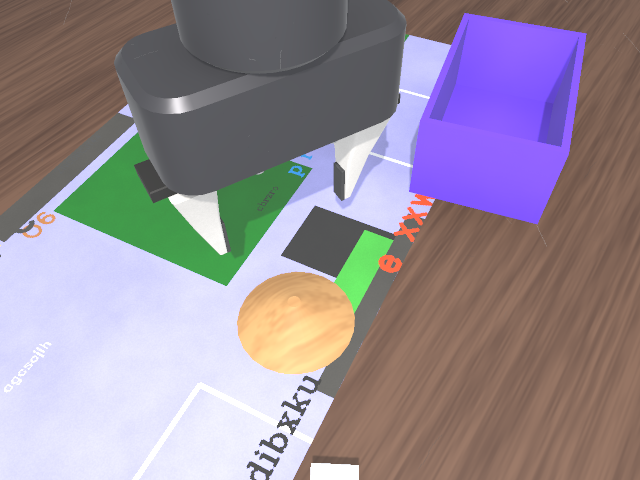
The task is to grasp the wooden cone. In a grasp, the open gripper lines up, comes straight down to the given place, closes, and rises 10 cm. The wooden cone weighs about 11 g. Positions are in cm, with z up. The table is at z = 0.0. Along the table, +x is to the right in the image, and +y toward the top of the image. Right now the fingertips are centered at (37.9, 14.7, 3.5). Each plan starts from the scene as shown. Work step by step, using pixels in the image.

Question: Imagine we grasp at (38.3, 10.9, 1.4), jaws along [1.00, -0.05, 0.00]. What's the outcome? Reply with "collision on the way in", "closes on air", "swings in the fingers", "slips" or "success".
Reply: Open fingertips: (229, 302) and (356, 307)
Their height above the table: 1.4 cm
Way in: clear.
The fingers overlap it by 0.3 cm from their tips.
They meet a corner or a slope.
That's too steep for friction to hold.
Answer: slips

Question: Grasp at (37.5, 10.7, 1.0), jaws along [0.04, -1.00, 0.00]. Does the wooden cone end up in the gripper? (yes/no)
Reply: Open fingertips: (277, 262) and (276, 372)
Their height above the table: 1.0 cm
Way in: clear.
The fingers overlap it by 0.6 cm from their tips.
They meet a corner or a slope.
That's too steep for friction to hold.
Answer: no
